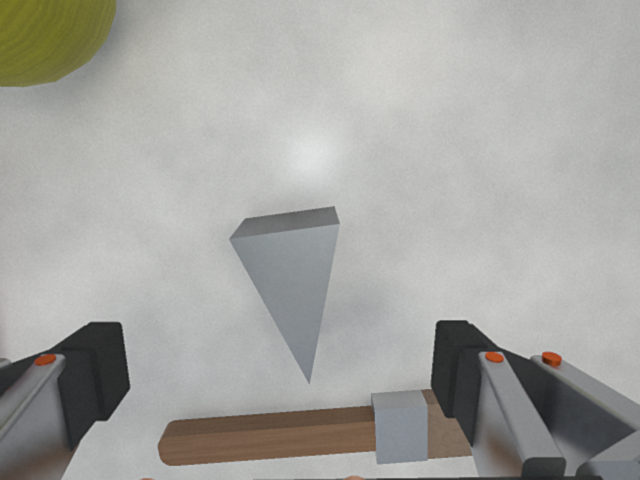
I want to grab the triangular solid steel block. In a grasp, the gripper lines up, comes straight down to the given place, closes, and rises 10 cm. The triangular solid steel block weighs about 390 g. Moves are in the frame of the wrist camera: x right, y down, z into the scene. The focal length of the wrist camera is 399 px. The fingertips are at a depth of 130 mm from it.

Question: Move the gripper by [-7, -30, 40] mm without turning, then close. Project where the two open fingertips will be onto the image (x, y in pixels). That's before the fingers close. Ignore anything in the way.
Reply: [156, 258] and [390, 258]

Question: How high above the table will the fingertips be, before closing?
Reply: 17 mm

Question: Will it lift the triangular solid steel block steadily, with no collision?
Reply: Yes.

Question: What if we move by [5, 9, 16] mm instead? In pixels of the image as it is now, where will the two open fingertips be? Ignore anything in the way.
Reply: [163, 368] and [433, 366]

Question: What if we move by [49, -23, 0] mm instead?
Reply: [280, 285] and [583, 285]

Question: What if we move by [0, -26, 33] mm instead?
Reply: [166, 268] and [409, 267]

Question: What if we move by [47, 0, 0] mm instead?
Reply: [272, 356] and [575, 354]
